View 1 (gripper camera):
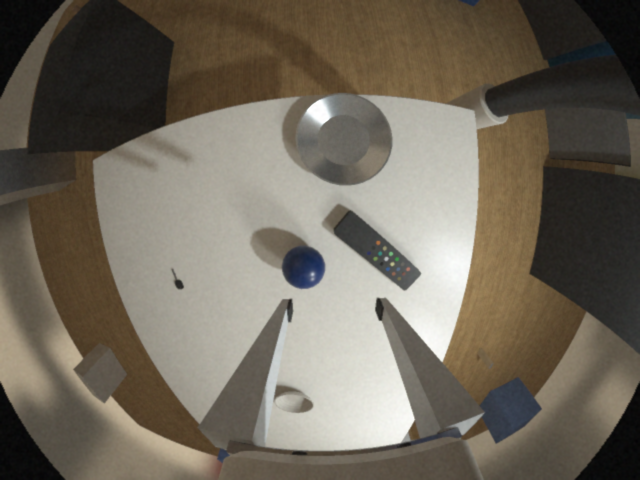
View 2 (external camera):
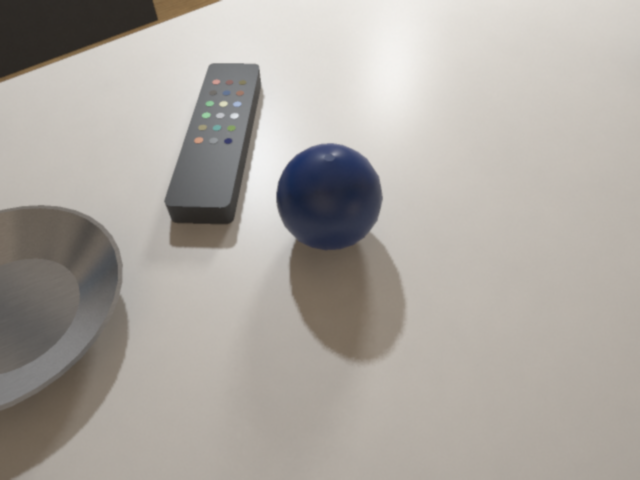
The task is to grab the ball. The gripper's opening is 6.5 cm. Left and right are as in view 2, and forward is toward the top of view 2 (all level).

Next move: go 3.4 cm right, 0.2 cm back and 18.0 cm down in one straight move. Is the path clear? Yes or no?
No
